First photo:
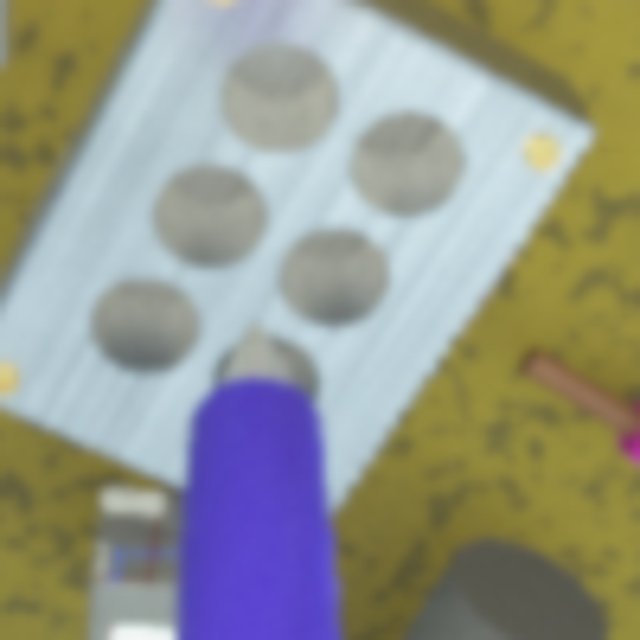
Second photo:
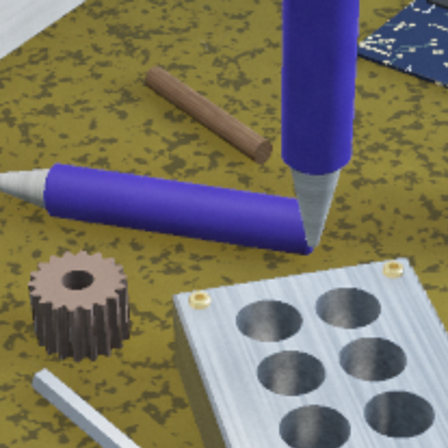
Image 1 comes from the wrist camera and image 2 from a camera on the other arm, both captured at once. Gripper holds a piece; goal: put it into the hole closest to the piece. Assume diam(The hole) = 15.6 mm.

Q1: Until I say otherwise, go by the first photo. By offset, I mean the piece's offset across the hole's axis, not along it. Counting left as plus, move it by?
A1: 6 mm
